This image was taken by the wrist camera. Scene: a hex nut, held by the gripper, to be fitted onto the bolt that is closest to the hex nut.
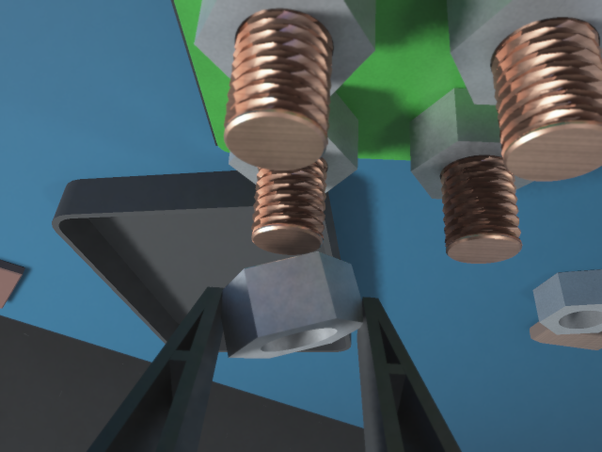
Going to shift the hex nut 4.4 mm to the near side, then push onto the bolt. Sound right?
No. Tilt the hex nut's tail end 17° left, pivoting on its leading end. Then make that move, and push it straight on.
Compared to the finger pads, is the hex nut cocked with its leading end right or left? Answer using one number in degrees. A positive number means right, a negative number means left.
-17
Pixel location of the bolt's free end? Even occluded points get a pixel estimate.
[286, 242]
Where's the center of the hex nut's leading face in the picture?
[284, 278]
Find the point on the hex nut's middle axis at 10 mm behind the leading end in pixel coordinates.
[292, 314]
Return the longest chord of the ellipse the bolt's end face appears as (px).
67
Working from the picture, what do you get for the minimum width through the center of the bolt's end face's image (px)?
26
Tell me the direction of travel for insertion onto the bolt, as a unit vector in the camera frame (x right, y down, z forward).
[0.05, -0.92, 0.40]
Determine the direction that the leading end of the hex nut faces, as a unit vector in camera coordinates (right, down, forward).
[-0.23, -0.90, 0.36]
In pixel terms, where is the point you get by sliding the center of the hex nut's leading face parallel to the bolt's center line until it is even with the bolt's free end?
[286, 248]
